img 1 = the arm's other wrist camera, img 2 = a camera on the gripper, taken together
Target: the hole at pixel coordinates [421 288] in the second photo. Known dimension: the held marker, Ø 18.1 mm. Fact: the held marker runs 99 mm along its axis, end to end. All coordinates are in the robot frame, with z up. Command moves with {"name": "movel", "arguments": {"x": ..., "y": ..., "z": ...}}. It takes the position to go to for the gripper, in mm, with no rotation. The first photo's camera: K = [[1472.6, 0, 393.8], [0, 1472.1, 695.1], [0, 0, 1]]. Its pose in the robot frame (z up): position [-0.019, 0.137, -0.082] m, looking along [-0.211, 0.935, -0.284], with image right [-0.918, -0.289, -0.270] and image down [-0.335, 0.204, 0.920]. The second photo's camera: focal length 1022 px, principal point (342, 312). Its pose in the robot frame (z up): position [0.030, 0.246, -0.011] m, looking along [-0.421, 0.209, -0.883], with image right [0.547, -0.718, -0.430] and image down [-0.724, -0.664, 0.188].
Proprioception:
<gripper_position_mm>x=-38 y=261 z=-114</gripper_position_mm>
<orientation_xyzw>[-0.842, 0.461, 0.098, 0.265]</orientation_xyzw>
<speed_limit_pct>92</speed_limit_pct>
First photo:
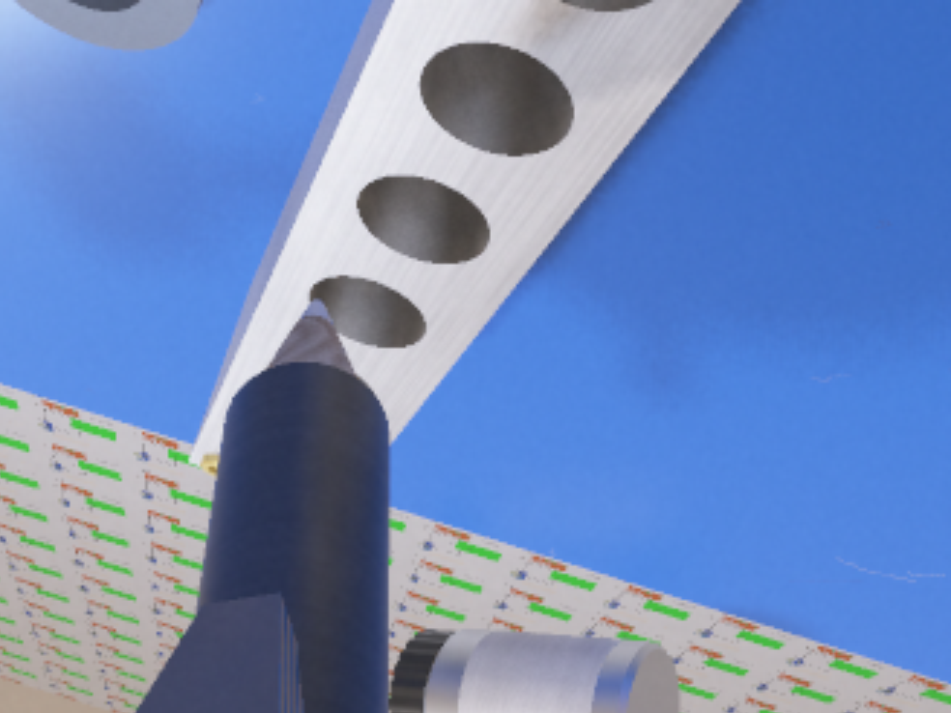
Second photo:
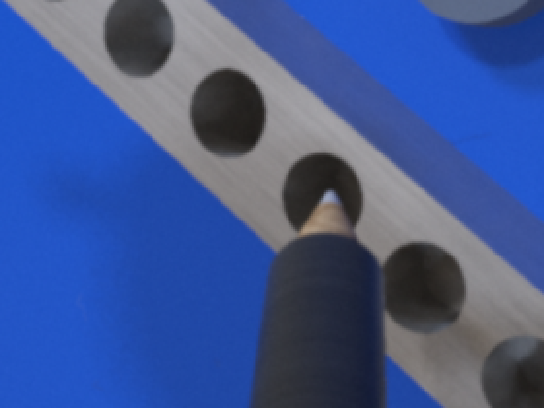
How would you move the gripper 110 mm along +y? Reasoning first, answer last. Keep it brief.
Now at x=-38 y=261 z=-114
Move by x=0 y=110 z=0
x: -38 + 0 = -38
y: 261 + 110 = 371
z: -114 + 0 = -114
Final answer: {"name": "movel", "arguments": {"x": -38, "y": 371, "z": -114}}
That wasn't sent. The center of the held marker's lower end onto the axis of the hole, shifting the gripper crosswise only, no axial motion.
{"name": "movel", "arguments": {"x": -49, "y": 242, "z": -114}}
